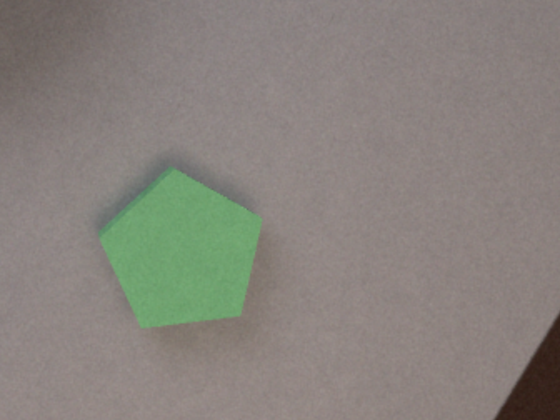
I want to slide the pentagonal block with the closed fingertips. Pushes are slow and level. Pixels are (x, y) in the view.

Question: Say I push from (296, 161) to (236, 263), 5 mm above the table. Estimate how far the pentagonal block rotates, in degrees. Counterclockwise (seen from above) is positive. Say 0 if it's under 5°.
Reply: -33

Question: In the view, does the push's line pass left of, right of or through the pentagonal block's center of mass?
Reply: Right of it

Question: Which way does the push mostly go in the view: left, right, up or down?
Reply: down
